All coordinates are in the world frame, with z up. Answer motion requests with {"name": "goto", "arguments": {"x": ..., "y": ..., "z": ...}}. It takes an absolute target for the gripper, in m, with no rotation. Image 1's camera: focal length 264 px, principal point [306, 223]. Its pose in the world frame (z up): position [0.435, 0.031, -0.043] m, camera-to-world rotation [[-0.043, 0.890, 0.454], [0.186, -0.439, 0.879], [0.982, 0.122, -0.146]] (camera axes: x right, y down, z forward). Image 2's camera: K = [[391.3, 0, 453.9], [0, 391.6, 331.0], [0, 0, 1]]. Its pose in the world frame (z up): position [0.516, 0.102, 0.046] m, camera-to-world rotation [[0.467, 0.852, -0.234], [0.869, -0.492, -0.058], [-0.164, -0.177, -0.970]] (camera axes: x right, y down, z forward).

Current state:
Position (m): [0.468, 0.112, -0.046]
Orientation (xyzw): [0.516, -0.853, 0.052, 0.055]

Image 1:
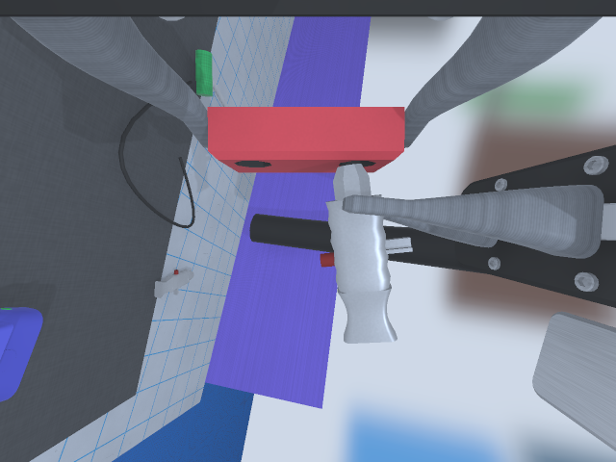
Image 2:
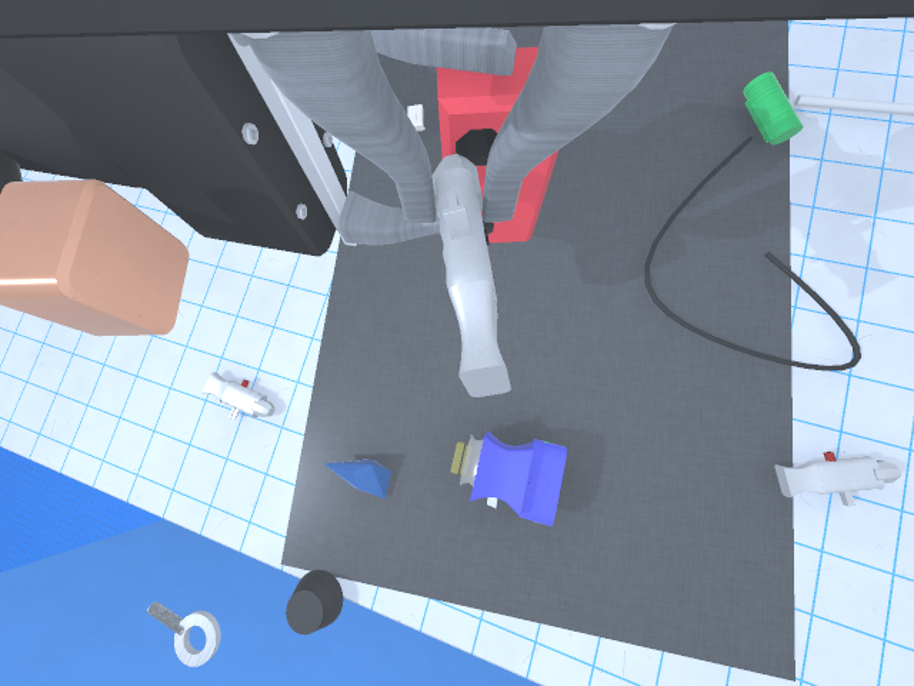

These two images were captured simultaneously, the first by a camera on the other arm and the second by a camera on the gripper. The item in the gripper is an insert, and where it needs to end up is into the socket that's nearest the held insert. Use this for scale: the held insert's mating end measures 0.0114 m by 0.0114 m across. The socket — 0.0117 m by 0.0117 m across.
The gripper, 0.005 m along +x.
{"name": "goto", "arguments": {"x": 0.473, "y": 0.112, "z": -0.046}}
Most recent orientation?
[0.516, -0.853, 0.052, 0.055]
